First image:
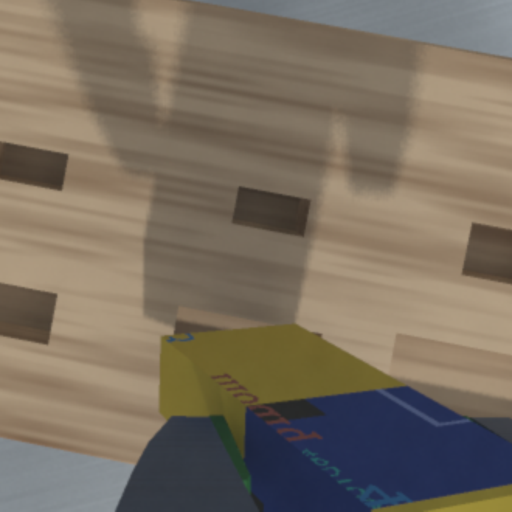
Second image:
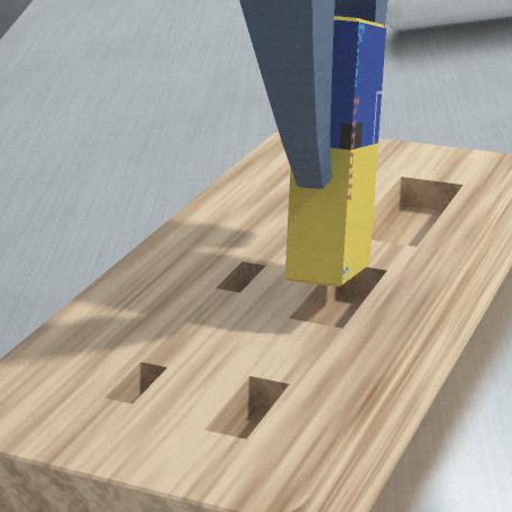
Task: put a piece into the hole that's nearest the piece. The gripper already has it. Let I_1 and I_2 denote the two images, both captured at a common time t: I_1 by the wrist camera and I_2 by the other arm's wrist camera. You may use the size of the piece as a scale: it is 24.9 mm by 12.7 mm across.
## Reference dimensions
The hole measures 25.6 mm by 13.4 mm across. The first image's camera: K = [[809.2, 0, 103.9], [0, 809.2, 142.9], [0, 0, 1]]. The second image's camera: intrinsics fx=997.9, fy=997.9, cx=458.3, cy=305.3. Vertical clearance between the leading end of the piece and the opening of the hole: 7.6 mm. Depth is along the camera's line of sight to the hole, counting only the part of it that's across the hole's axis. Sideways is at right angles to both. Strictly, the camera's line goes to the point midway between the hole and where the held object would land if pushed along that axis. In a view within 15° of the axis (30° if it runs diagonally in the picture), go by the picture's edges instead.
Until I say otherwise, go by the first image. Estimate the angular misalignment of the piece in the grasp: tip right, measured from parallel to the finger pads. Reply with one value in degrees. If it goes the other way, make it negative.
-17
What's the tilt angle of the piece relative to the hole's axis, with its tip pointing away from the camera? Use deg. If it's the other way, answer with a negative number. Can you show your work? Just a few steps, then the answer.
Tip at (226,365)
30 mm back along its center line: (330,443)
If it were straight, that would be at (251,433)
The difference has a component of 43.2 px away from the camera
At about 7.58 px/mm, that's 43.2 / 7.58 = 5.7 mm
Its back end leans asin(5.7 / 30) = 11° that way, so its tip points towards the camera
Answer: -11
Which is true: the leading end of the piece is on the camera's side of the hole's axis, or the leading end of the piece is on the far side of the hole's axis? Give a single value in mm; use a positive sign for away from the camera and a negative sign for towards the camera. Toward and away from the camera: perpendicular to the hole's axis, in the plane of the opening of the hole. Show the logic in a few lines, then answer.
The first image: tip at (226,365), hole at (243,356)
The second image: tip at (329,273), hole at (339,293)
Let g be the gap along the axis, d the offset away from the first image's camera, and s the offset to the right in the first image
s ≈ -3.1 mm
In the first image it looks 0.2 mm out along the axis: 0.3 g + 0.95 d + 0.03 s = 0.2
In the second image it looks 4.7 mm out along the axis: 0.85 g + 0.03 d + 0.53 s = 4.7
Solving: g = 7.5 mm, d = -2.1 mm
Answer: -2.1
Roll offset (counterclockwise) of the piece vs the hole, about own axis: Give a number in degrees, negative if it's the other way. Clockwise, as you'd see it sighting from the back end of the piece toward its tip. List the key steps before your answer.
Across its tip, its midline runs from (225,397) to (228,332)
Matched to the hole, that would run from (220,397) to (233,332)
So it's rolled about 10° counterclockwise
Answer: +10
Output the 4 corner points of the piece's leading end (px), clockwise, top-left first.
(162,338), (289,326), (287,390), (161,405)
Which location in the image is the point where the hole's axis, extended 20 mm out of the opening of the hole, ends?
(259,394)
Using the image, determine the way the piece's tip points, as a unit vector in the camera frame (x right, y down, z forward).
[-0.31, -0.09, 0.95]
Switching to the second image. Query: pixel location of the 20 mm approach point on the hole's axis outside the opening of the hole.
(331,218)
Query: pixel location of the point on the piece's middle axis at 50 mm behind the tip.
(343,46)
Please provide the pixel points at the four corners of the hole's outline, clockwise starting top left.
(337,262), (387,270), (342,328), (288,318)
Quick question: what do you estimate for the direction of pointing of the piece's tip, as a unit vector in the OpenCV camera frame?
[-0.09, 0.97, 0.23]
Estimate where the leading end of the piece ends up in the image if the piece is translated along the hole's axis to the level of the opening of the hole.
(332,301)
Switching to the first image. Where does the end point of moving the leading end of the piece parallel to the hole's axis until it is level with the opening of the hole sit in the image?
(222,352)
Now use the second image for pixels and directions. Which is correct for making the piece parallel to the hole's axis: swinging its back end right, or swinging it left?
left
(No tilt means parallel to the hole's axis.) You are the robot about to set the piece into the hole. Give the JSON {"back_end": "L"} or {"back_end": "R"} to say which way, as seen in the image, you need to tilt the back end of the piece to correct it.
{"back_end": "L"}
